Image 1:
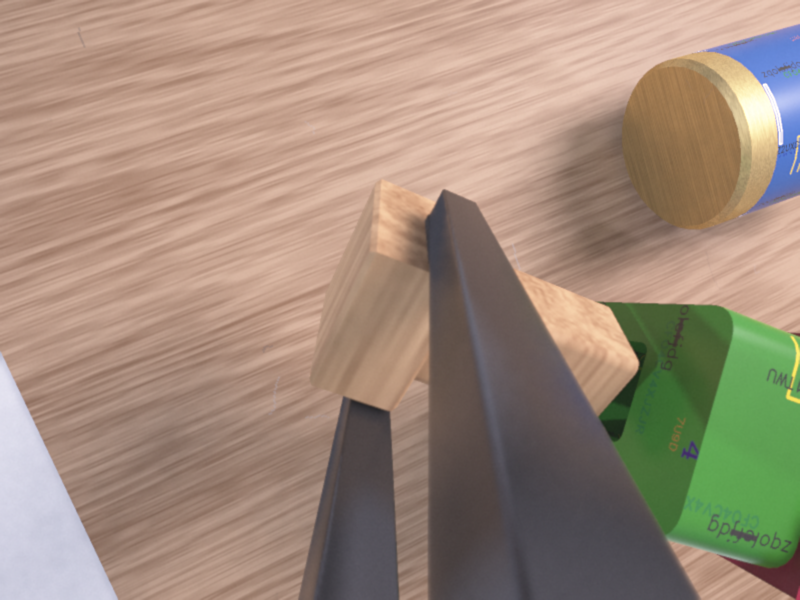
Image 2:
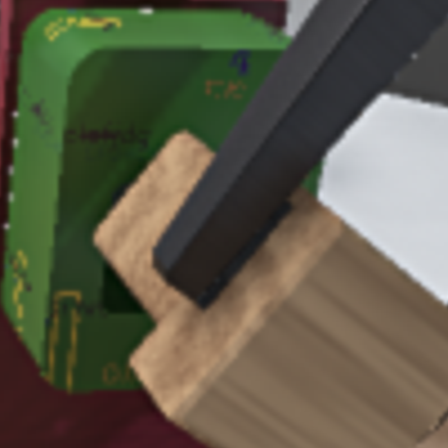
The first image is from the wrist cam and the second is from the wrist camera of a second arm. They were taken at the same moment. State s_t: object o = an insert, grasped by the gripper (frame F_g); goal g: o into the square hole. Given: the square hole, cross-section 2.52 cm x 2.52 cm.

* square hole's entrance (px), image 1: (604, 385)
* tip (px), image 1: (592, 369)
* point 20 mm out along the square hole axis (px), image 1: (537, 362)
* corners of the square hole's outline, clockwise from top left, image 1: (591, 335), (649, 343), (619, 444), (565, 421)
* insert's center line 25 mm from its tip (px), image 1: (502, 335)
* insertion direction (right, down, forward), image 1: [0.92, 0.32, 0.23]
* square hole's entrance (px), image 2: (171, 248)
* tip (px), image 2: (185, 223)
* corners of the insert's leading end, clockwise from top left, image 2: (181, 126), (279, 206), (189, 313), (88, 240)
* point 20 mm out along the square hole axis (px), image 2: (212, 290)
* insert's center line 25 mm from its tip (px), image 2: (237, 277)
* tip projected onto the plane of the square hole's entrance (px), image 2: (165, 203)
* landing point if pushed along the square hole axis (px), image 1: (626, 381)
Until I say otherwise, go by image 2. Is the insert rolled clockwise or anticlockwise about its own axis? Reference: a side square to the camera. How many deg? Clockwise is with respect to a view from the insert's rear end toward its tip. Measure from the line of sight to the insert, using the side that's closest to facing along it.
7.7° anticlockwise
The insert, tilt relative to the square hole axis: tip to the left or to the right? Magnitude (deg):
1.6° right
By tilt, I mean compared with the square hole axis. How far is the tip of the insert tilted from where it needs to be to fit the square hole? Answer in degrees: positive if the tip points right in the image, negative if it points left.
+1.6°
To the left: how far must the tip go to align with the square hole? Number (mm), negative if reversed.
-2
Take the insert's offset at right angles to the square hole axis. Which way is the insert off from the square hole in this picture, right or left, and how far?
Left, 2 mm
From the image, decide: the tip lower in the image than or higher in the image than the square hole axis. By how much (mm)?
9 mm higher
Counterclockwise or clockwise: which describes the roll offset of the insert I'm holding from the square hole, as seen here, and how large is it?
Clockwise, 35.0°.
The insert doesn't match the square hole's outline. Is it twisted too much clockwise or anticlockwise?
clockwise
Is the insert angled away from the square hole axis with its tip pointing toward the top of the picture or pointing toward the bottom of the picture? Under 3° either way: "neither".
neither
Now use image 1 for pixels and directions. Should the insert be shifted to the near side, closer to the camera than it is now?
No
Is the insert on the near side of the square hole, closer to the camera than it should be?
Yes
